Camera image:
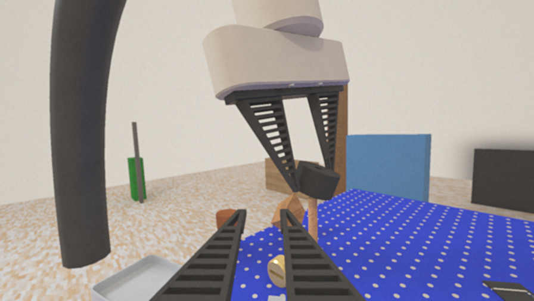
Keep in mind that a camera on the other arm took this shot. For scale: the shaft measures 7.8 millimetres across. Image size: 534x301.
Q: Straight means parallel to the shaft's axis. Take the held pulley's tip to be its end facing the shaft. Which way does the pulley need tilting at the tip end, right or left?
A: Right

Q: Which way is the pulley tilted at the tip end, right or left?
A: Left
